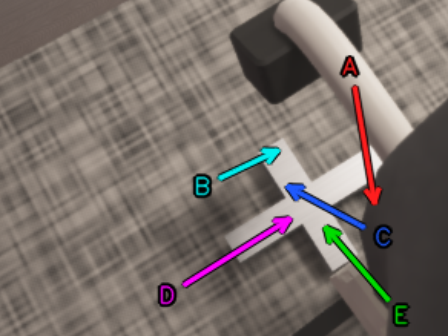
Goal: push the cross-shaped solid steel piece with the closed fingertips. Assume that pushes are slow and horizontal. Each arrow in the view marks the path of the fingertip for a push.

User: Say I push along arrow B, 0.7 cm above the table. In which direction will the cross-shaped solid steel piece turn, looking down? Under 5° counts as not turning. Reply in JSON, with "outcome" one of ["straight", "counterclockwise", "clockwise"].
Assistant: {"outcome": "clockwise"}

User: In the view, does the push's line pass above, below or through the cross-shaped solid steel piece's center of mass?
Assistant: Above it

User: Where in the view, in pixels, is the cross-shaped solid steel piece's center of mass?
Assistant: (306, 205)

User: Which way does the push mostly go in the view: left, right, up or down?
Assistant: right
